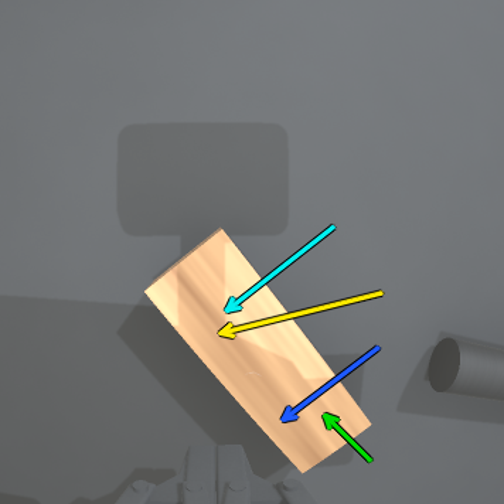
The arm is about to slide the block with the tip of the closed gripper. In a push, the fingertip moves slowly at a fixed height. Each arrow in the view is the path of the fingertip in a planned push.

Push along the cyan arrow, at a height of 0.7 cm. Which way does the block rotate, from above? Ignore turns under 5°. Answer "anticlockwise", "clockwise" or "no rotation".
anticlockwise
